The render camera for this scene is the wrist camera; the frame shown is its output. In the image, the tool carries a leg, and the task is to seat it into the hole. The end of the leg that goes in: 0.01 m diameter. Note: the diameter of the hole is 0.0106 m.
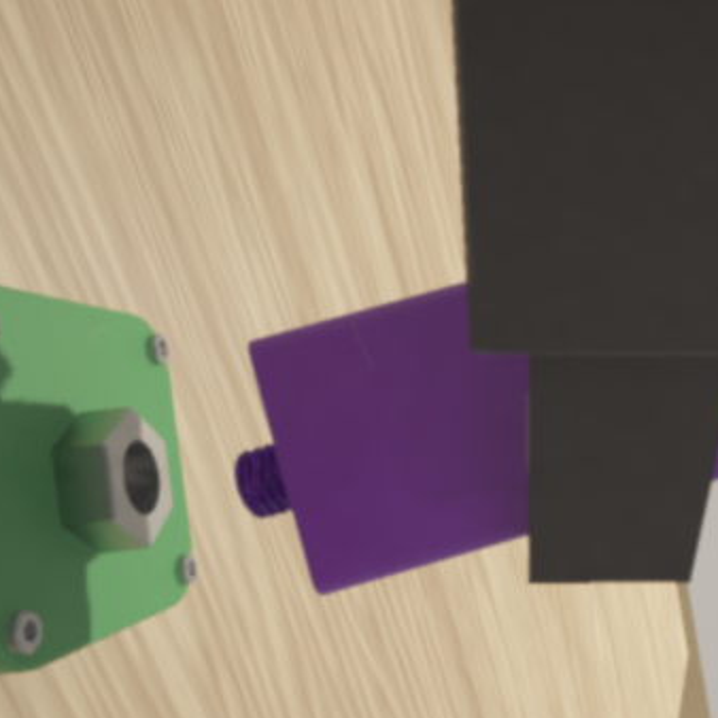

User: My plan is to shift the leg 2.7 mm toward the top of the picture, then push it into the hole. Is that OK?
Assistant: No. Tilt the leg's rear end 9° toward the bottom of the picture and 7° to the far side, pivoting on its tip. Then make that move, and guide it straight in.
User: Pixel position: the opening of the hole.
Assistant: x=142, y=477
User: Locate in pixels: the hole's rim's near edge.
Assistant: x=123, y=479
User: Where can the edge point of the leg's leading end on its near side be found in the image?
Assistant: x=235, y=488
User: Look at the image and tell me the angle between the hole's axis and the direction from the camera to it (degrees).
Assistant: 64°
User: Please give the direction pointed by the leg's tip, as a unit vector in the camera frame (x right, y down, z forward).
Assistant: [-0.95, 0.26, 0.17]
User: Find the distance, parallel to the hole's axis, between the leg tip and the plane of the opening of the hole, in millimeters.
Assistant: 15.4 mm
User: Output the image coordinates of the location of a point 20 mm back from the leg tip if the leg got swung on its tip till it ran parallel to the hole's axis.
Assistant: x=395, y=470
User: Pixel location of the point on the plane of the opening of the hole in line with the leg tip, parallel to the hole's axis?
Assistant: x=143, y=497
